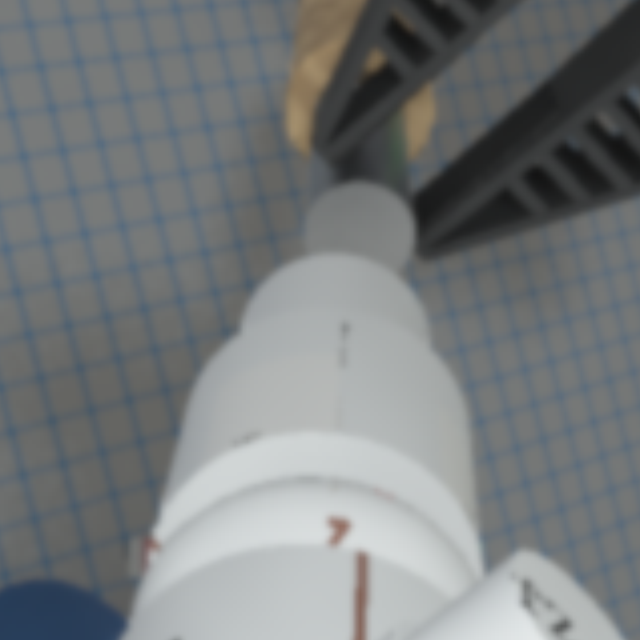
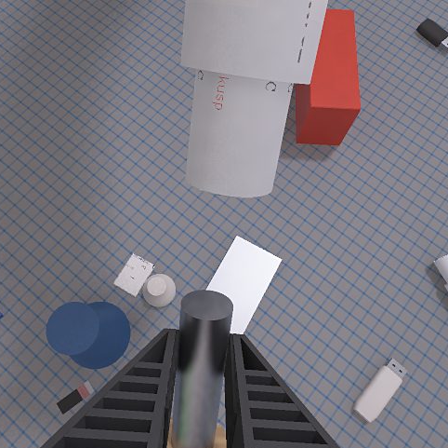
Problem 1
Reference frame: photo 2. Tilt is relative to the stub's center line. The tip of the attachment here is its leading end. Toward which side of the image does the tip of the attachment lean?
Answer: Left

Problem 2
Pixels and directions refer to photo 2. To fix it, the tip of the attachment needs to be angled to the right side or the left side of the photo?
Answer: It needs to be angled to the right side.

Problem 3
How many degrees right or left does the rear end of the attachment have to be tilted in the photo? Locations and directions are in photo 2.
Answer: 2° left.

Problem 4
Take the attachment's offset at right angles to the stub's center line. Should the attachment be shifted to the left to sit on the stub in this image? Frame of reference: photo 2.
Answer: Yes

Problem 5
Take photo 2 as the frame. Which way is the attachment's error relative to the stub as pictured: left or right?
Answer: Right

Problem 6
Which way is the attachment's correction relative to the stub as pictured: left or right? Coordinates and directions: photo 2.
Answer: Left

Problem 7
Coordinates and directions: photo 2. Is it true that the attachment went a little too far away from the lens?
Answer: Yes

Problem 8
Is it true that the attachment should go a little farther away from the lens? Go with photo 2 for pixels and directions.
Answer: No

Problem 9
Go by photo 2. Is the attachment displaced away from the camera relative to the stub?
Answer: Yes
